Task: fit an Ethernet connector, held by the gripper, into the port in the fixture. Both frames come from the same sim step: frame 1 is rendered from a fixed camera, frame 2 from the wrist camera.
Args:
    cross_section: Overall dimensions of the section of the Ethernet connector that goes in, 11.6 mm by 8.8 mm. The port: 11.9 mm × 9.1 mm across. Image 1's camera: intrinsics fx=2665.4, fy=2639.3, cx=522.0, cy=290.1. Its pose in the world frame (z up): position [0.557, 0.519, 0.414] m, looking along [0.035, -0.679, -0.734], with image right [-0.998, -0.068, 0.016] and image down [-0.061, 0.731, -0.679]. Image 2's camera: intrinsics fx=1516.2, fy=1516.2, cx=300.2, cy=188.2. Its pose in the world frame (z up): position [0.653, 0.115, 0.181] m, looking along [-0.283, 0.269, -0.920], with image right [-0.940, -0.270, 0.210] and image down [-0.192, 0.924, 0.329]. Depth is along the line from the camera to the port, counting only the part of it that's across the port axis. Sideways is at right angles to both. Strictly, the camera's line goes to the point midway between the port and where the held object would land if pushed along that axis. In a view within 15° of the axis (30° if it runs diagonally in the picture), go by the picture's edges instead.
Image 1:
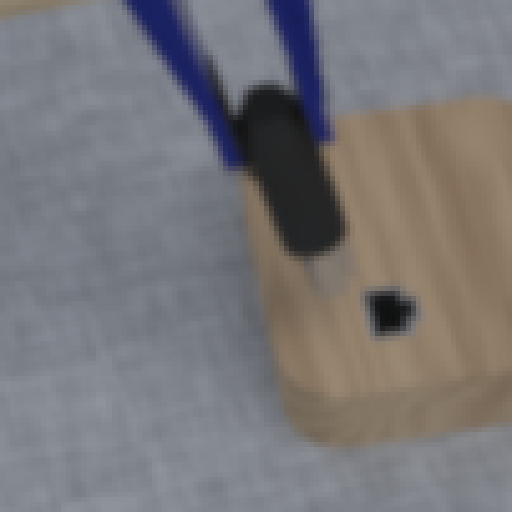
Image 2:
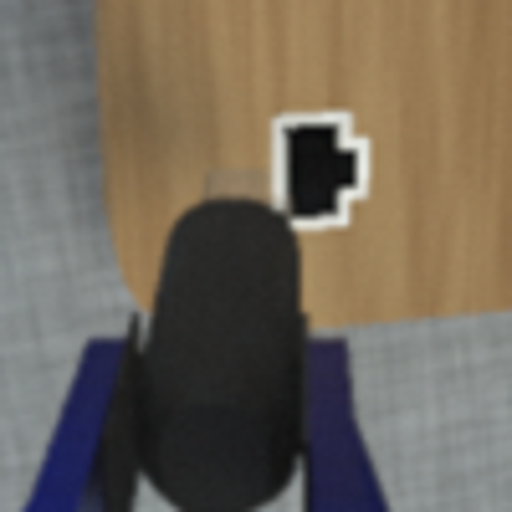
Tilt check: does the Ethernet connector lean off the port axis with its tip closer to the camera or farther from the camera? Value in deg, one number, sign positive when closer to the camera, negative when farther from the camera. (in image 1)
-3
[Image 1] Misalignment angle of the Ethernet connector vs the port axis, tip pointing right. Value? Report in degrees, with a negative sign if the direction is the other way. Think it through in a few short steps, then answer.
Tip at [331, 275]
50 mm back along its center line: [265, 105]
If it were straight, that would be at [321, 90]
The difference has a component of 56.5 px left
At about 5.49 px/mm, that's 56.5 / 5.49 = 10.3 mm
Its tail end leans asin(10.3 / 50) = 12° that way, so its tip points right
=> +12
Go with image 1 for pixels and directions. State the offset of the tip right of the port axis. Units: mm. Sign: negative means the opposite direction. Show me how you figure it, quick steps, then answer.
Tip at [331, 275], port at [387, 312]
Gap along the axis ≈ 13.2 mm
Pushed straight in, it lands at [333, 320]
Its miss has a component of 53.9 px left
Scale that way ≈ 4.99 px/mm
Offset = 53.9 / 4.99 = 10.8 mm
=> -10.8
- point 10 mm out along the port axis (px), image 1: [386, 279]
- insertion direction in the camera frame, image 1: [-0.02, 0.68, 0.73]
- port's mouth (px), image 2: [311, 171]
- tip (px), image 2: [239, 217]
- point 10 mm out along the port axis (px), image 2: [331, 200]
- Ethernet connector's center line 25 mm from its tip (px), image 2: [229, 318]
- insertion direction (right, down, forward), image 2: [-0.21, -0.33, 0.92]
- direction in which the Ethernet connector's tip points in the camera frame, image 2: [0.00, -0.35, 0.94]
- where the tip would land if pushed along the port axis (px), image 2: [219, 177]
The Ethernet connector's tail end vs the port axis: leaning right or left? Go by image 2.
left
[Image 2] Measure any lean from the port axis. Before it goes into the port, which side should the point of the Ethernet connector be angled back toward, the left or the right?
It should be angled back toward the left.
